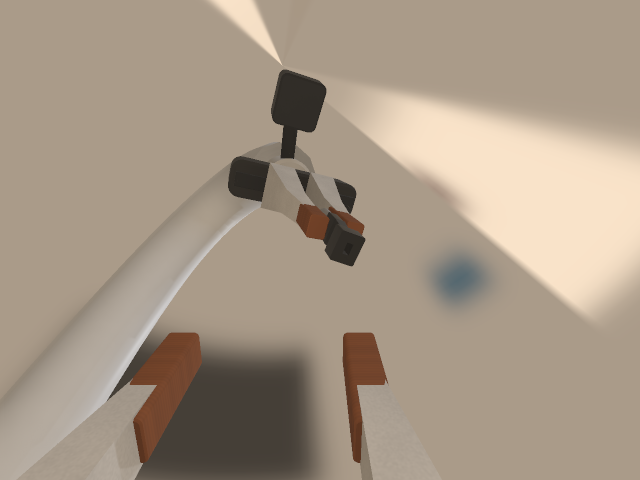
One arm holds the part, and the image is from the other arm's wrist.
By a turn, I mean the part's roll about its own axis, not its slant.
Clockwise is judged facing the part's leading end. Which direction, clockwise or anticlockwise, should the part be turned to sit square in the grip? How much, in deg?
Anticlockwise, 9 deg
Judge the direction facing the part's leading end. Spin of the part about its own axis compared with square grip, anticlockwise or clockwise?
Clockwise
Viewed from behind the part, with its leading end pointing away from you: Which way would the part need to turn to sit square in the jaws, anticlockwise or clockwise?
Clockwise
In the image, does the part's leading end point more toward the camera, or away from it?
Toward
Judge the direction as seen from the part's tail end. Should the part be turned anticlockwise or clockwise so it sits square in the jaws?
Clockwise
